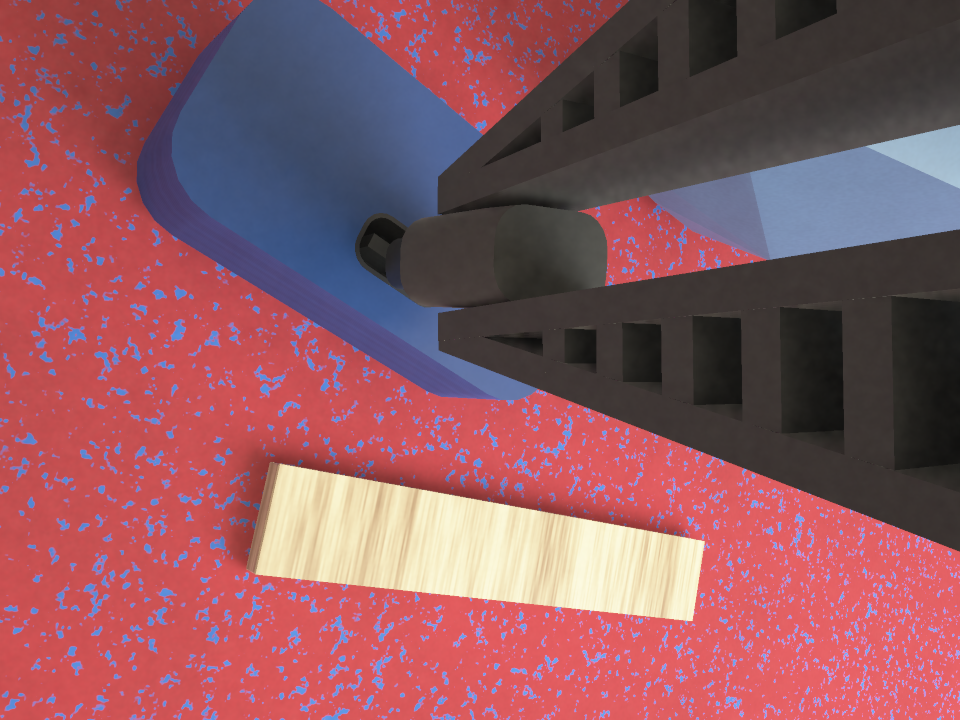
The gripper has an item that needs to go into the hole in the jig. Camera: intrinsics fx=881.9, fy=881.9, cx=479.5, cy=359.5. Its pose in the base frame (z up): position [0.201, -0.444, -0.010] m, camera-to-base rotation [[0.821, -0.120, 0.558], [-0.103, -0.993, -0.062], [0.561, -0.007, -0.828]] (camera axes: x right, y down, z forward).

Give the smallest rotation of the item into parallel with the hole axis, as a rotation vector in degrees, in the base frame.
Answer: [-3, 0, 0]
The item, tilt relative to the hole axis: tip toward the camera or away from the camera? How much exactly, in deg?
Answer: 0°
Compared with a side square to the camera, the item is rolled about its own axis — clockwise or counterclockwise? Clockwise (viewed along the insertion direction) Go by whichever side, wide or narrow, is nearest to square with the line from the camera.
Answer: Clockwise
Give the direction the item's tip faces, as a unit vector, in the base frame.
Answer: [-0.01, 0.06, -1.00]
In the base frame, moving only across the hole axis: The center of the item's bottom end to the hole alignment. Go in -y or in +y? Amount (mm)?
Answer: +y, 1 mm
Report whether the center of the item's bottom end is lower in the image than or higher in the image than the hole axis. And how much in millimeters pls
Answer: Lower, 1 mm
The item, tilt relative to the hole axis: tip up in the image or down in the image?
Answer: Up
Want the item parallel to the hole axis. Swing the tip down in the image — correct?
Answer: Yes
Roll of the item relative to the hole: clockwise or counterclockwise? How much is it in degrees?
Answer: Counterclockwise, 28°
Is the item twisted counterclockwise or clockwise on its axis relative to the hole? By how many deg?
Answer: Counterclockwise, 28°
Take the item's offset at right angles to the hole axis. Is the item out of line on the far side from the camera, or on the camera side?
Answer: On the far side from the camera, 3 mm.
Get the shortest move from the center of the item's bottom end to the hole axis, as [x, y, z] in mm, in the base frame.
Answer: [-2.9, 1.0, 0.0]
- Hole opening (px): [405, 261]
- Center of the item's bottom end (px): [429, 266]
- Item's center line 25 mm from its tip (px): [542, 258]
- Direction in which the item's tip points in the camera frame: [-0.57, -0.05, 0.82]
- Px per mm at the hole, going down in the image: 7.3
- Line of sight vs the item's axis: 32°
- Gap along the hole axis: 1 mm
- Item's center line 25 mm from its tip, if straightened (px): [539, 245]
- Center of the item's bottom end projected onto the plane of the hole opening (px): [424, 267]
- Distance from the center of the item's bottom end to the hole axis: 3 mm
